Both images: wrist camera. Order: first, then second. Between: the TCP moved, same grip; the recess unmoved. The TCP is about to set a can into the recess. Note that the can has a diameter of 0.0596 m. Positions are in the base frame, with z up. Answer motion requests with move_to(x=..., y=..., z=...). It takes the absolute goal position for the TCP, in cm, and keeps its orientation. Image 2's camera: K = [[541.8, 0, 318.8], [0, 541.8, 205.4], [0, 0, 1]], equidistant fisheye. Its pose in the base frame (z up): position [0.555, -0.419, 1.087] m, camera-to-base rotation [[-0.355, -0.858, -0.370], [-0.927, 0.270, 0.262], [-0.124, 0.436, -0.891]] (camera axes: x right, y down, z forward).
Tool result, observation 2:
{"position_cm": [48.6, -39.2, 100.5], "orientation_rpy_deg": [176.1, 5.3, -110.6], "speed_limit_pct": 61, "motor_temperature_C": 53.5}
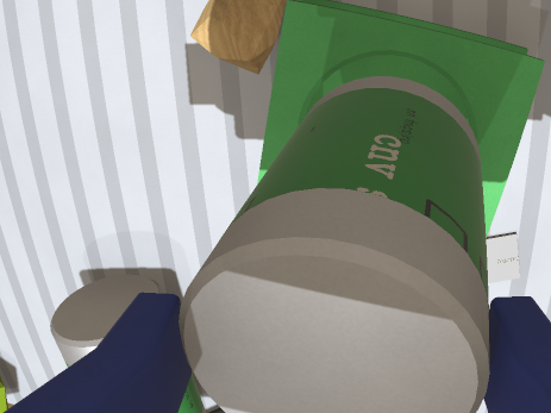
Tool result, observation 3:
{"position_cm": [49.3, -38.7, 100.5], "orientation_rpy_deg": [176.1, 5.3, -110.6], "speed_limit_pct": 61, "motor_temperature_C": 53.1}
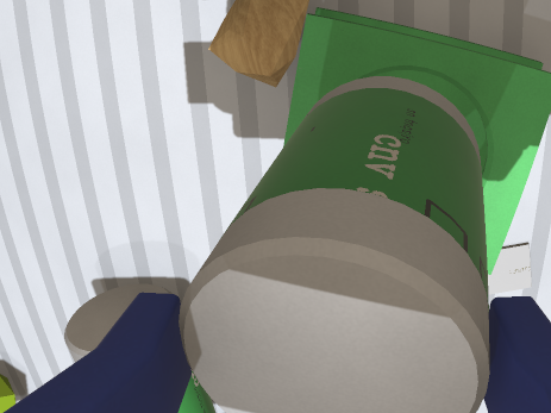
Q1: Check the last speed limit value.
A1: 61%
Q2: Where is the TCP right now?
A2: [49.3, -38.7, 100.5]
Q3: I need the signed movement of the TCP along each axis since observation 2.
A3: [0.7, 0.5, 0.0]
